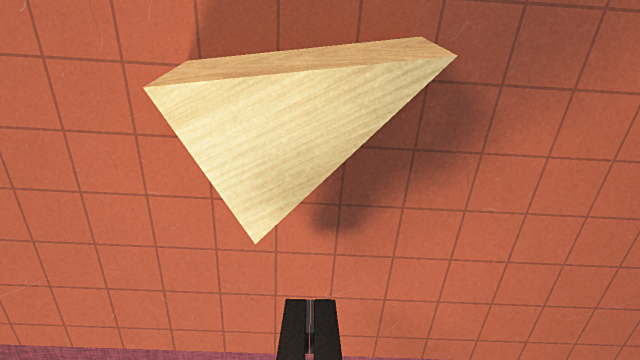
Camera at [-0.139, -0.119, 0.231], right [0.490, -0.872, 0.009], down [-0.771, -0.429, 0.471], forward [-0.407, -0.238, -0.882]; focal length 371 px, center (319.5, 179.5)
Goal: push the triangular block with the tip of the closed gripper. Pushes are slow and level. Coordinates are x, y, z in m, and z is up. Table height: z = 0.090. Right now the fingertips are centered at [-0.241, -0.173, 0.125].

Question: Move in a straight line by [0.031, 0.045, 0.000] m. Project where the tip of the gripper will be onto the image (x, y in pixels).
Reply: [236, 205]

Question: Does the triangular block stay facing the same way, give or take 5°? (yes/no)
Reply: no

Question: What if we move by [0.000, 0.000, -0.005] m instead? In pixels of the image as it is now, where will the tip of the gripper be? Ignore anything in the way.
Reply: [310, 301]

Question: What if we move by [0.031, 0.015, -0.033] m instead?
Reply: [314, 195]
